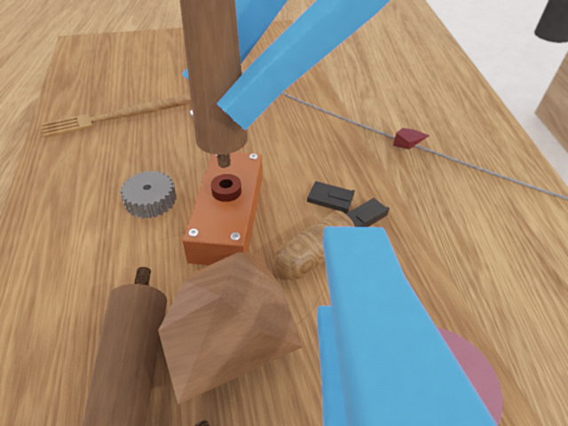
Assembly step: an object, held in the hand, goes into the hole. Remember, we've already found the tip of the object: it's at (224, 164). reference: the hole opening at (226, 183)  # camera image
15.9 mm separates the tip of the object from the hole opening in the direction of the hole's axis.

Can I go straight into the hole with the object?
Yes. It's lined up and straight, so push it straight in.
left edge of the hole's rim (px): (219, 184)
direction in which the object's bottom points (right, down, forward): [-0.03, 0.69, 0.72]
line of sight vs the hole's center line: 48°
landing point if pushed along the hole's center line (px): (226, 183)
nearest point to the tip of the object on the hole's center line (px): (223, 164)
